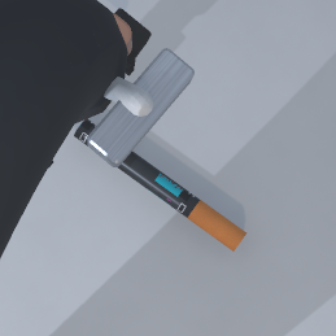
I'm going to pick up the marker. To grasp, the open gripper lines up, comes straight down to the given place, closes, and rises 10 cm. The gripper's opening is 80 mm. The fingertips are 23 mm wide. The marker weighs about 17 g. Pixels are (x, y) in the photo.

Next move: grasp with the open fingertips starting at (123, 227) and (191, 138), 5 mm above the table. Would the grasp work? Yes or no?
Yes
